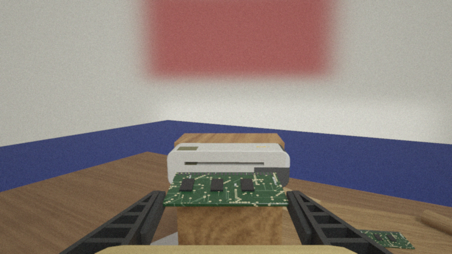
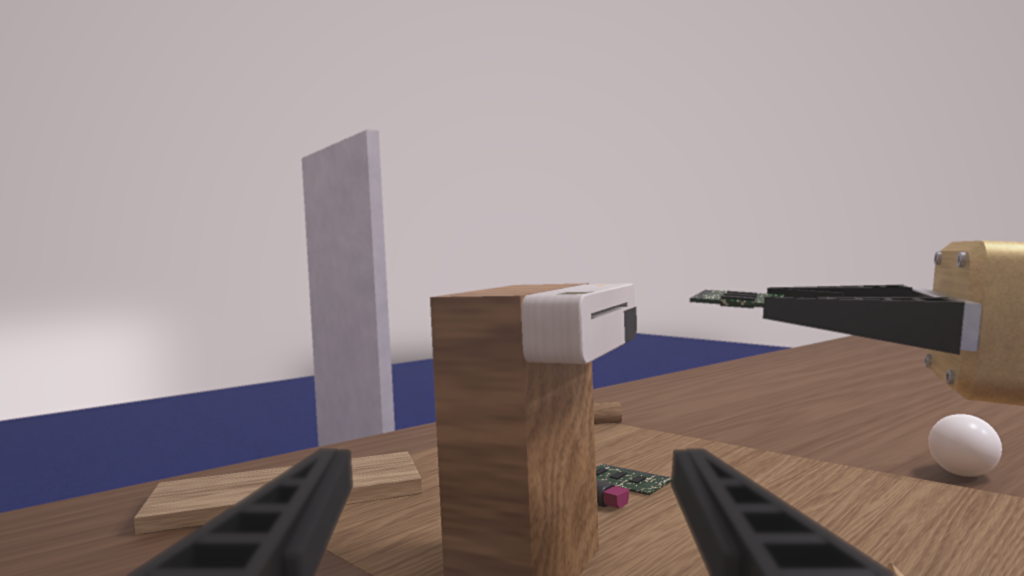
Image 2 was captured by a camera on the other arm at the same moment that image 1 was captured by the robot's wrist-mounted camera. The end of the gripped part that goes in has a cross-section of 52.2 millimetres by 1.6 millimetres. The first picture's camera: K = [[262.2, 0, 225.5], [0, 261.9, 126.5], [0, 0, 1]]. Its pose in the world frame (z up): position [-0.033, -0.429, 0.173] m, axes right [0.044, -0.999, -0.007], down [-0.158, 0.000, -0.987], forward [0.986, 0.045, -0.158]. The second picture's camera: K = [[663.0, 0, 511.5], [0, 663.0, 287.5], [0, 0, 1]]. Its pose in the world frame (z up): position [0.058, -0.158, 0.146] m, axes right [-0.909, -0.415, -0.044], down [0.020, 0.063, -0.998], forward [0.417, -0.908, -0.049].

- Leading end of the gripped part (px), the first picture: (226, 173)
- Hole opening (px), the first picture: (223, 163)
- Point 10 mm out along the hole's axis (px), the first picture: (223, 168)
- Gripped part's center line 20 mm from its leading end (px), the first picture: (226, 191)
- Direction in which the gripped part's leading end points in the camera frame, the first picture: [0.00, -0.25, 0.97]
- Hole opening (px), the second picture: (610, 309)
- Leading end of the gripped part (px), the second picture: (697, 295)
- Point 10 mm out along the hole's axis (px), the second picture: (634, 309)
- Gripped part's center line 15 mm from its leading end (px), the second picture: (738, 298)
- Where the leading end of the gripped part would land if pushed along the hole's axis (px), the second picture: (612, 296)
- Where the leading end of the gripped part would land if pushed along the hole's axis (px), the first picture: (228, 155)
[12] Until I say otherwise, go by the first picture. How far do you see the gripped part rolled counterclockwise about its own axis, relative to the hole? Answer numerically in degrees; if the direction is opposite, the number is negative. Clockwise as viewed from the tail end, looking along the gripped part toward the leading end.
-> -1
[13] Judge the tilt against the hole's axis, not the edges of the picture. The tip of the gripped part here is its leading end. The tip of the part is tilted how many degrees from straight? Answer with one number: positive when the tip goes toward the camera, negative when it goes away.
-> +5°
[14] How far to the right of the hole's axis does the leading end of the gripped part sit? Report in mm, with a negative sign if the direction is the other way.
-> 2.0
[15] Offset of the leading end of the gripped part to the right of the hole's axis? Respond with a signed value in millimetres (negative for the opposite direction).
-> 2.0
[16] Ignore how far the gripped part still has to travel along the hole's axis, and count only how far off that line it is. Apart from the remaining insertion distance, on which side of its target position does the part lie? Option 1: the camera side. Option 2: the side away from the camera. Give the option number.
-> 1
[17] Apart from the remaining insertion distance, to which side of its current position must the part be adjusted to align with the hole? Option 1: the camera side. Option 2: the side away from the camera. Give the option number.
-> 2
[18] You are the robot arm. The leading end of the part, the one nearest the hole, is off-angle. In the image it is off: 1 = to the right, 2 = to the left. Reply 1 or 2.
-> 2
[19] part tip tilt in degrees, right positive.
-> -3
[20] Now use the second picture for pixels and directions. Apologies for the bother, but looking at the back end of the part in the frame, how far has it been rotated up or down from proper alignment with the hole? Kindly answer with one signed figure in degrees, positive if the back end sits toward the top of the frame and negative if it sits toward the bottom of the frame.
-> -5°
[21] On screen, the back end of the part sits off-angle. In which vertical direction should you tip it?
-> Up
